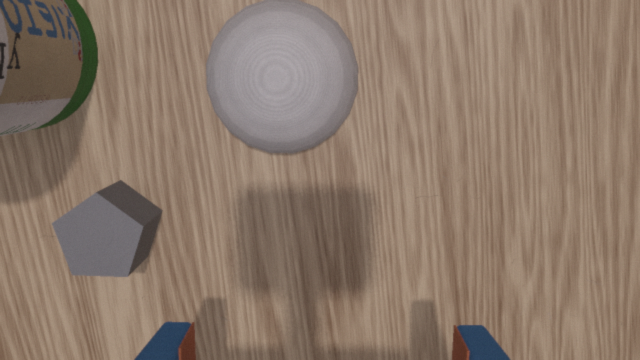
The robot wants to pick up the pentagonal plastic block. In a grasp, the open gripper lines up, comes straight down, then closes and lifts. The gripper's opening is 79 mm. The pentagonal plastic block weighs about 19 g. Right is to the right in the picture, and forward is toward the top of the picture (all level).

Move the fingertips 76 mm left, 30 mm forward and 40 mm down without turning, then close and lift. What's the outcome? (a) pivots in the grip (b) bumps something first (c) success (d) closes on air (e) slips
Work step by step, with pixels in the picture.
Open fingertips: (13, 219) and (225, 221)
Their height above the table: 32 mm
Way in: clear.
Between the pads: nothing. They close 7 mm short of it.
Answer: d

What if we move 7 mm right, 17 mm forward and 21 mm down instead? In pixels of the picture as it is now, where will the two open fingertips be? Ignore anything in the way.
(229, 274) and (460, 276)

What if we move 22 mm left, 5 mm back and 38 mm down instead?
(160, 311) and (369, 313)
